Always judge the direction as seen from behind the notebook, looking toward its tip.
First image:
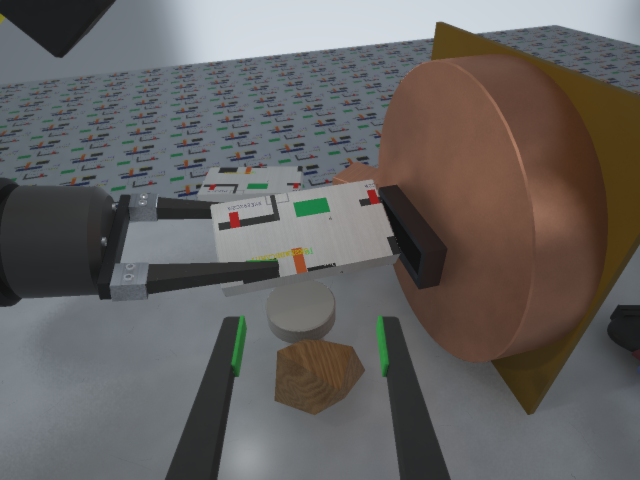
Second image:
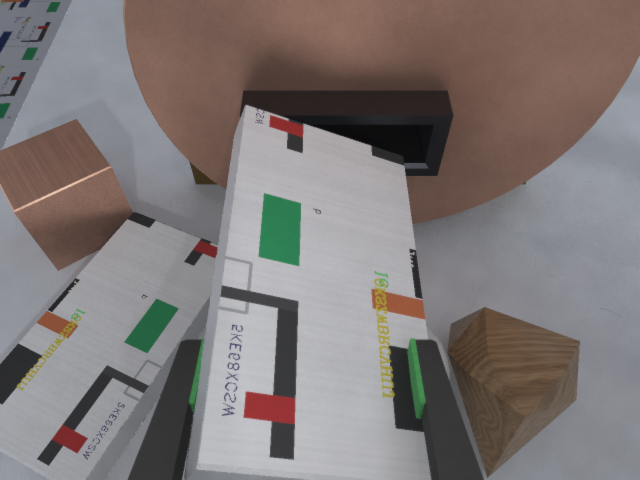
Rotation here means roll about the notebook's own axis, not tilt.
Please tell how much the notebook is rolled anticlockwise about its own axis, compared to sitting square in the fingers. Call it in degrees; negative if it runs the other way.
-23

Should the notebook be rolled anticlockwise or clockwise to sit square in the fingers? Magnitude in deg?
23 deg anticlockwise
